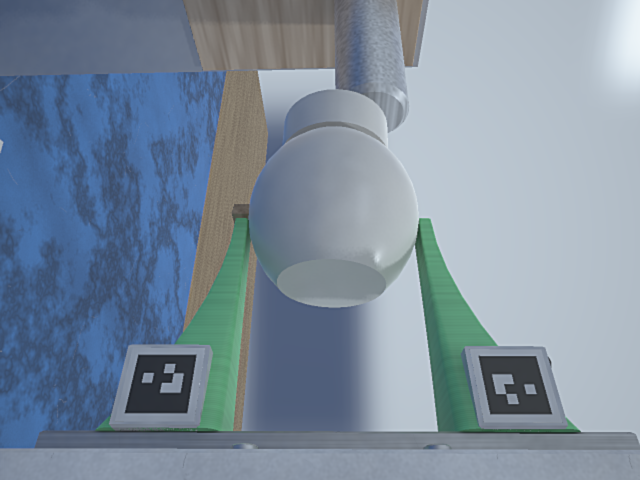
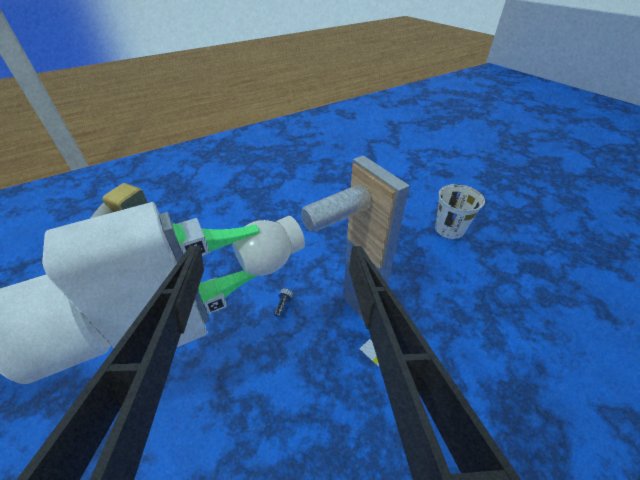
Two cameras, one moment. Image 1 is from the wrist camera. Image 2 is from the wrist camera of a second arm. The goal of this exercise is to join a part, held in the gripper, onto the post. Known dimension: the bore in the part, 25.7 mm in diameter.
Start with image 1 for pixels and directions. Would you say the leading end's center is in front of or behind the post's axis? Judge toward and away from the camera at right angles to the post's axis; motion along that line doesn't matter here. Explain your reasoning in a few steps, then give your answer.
Image 1: leading end at x=335, y=128, post at x=372, y=115
Image 2: leading end at x=295, y=232, post at x=307, y=220
Let g be the gap along the axis, d the offset away from image 1's camera, and s the offset to the right in image 1
s ≈ -11.9 mm
In image 1 it looks 2.8 mm out along the axis: 0.7 g + 0.71 d + 0.04 s = 2.8
In image 2 it looks 13.3 mm out along the axis: 0.92 g - 0.29 d - 0.25 s = 13.3
Solving: g = 9.7 mm, d = -4.9 mm
Answer: in front
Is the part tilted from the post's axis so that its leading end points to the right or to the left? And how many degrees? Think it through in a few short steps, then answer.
Leading end at x=335, y=128
50 mm back along its center line: x=331, y=271
If it were straight, that would be at x=337, y=270
The difference has a component of 5.6 px to the left
At about 3.87 px/mm, that's 5.6 / 3.87 = 1.4 mm
Its rear end leans asin(1.4 / 50) = 2° that way, so its leading end points to the right
Answer: right, 2°
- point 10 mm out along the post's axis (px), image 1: x=374, y=138
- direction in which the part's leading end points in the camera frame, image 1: [0.04, -0.86, 0.52]
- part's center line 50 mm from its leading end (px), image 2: x=244, y=256
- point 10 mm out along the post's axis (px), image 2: x=297, y=224
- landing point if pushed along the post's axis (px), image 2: x=304, y=228
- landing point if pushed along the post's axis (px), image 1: x=335, y=106
